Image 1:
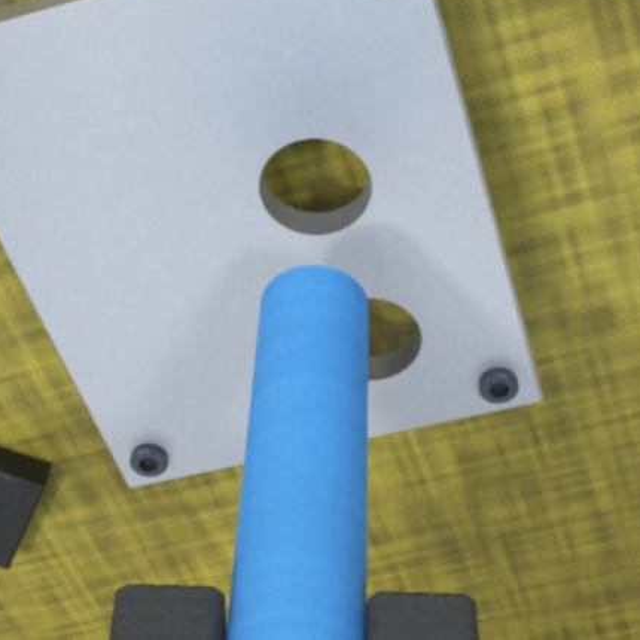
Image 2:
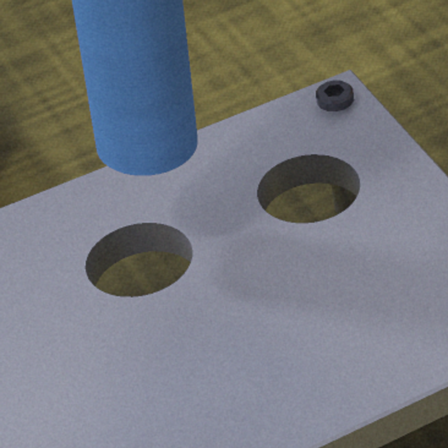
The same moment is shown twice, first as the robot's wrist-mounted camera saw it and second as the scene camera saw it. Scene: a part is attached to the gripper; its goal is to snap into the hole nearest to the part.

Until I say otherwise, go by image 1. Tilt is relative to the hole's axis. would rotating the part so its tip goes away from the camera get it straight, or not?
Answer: yes
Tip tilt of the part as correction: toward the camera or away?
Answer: As correction, the tip should be tilted 5° away from the camera.
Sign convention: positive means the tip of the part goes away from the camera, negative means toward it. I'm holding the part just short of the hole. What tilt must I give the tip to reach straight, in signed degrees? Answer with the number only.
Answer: 5
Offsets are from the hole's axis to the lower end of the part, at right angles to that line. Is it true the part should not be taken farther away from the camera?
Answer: Yes
